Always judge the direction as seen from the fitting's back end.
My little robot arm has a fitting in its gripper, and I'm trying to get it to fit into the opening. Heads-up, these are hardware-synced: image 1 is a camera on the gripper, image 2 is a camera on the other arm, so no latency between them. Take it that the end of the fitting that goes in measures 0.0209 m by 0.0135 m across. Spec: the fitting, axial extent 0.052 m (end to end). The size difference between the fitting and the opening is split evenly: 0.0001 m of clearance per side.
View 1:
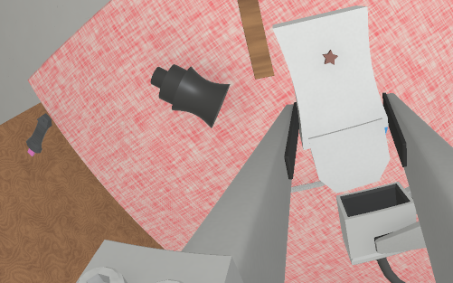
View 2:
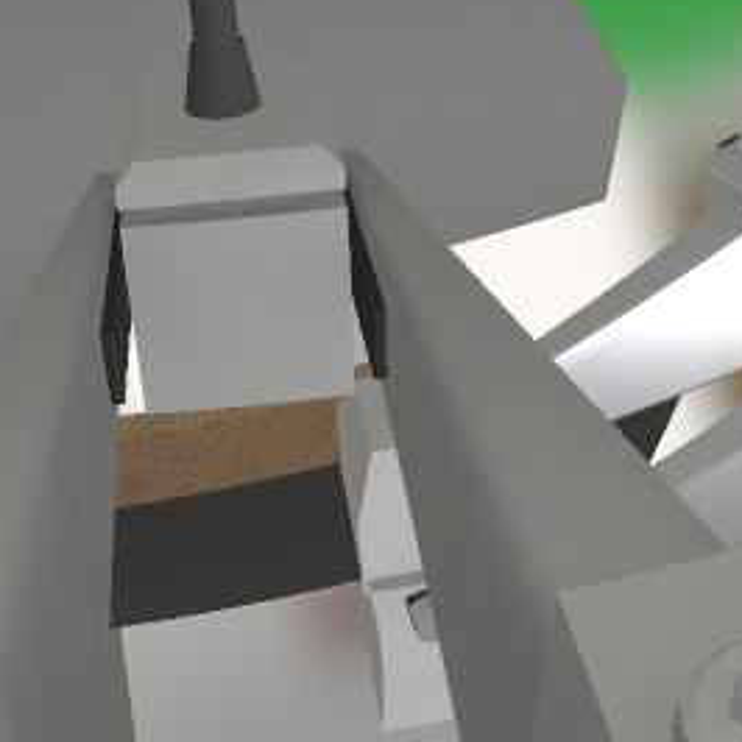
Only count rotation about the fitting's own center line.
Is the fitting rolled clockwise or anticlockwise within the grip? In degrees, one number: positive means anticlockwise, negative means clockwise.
+10
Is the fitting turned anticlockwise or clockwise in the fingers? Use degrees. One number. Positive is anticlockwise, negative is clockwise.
+10
